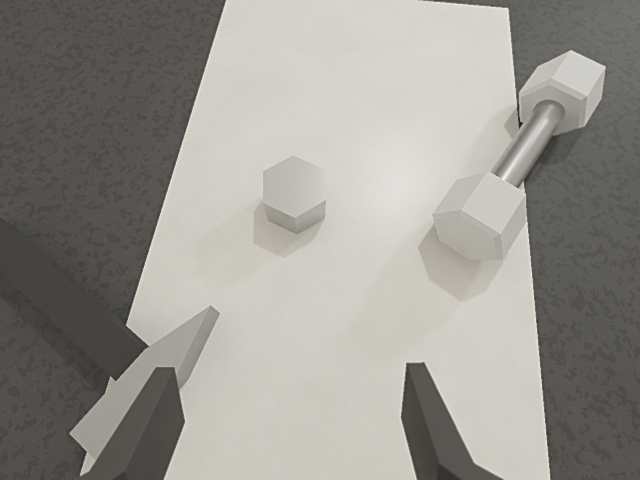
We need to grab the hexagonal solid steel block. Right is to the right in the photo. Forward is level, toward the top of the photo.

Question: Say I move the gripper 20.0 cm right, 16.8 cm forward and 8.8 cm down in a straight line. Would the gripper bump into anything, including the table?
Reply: No
